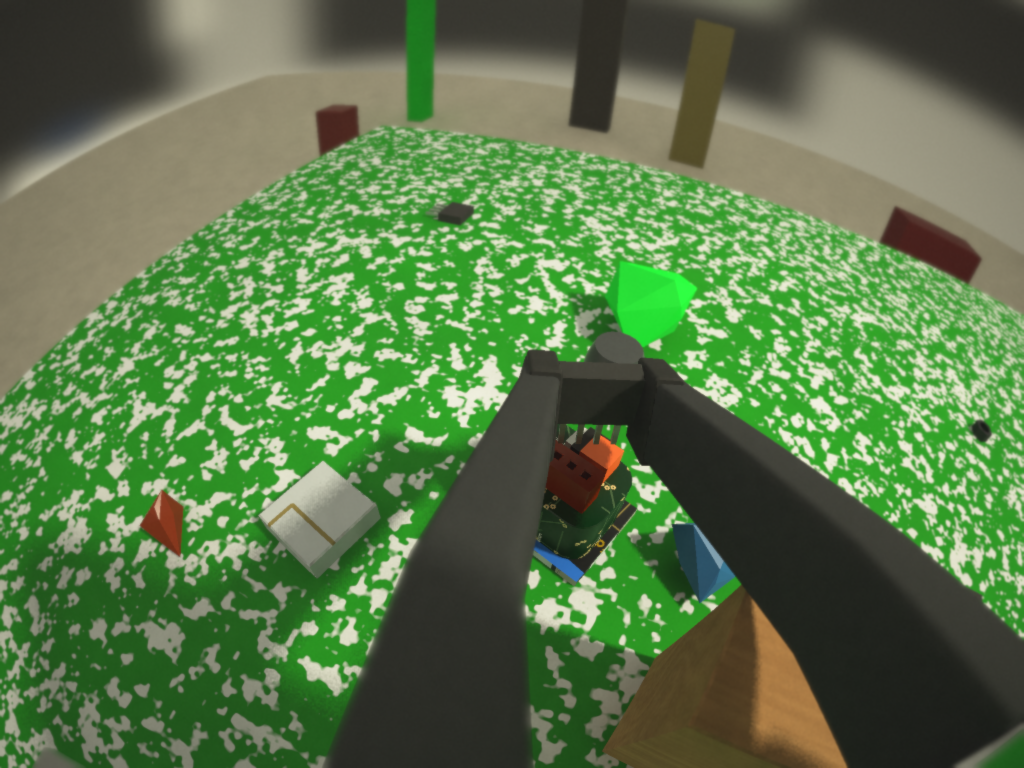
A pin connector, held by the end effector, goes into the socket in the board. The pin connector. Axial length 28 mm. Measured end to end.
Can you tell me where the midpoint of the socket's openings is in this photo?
[564, 459]

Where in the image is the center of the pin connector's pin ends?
[586, 442]

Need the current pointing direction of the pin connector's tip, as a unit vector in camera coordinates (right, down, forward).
[-0.03, 0.72, 0.69]

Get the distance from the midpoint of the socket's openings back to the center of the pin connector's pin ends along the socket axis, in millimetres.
3.3

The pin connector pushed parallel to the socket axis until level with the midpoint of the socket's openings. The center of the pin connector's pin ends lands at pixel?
[584, 449]

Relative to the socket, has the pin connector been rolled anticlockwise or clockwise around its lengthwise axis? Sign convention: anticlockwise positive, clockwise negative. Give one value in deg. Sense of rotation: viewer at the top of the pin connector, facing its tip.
39.9

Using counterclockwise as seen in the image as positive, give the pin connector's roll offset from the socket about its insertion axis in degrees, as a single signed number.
39.9

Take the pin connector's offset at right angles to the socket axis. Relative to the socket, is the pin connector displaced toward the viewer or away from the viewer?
Away from the viewer

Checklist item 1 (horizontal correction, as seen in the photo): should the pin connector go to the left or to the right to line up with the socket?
Left

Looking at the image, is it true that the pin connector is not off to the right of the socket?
No

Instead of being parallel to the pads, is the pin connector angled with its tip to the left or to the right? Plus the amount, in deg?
2.4° right
